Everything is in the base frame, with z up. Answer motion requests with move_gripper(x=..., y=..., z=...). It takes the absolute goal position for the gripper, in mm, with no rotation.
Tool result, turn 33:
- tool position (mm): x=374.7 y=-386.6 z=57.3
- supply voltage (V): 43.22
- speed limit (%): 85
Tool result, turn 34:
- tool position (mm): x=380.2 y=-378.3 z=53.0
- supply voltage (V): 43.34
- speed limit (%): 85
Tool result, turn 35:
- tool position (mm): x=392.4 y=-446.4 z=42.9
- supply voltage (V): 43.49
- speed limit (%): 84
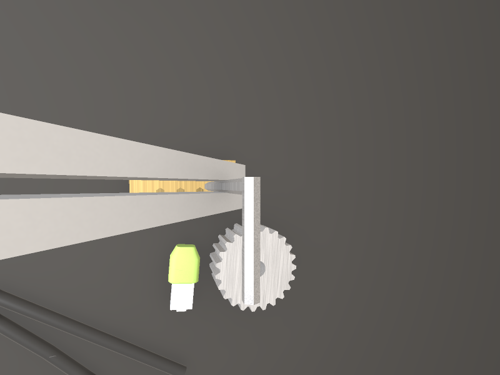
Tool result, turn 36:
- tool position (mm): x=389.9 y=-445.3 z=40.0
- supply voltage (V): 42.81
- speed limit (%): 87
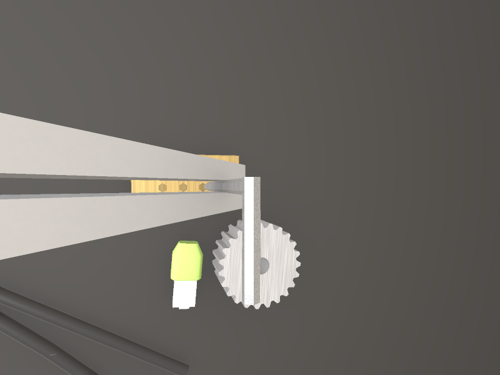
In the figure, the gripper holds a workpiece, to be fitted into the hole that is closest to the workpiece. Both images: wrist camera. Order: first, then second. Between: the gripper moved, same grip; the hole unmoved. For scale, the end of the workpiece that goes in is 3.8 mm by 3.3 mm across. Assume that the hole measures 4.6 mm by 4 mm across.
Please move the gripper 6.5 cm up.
move_gripper(x=389.9, y=-445.3, z=105.0)
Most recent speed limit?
87%
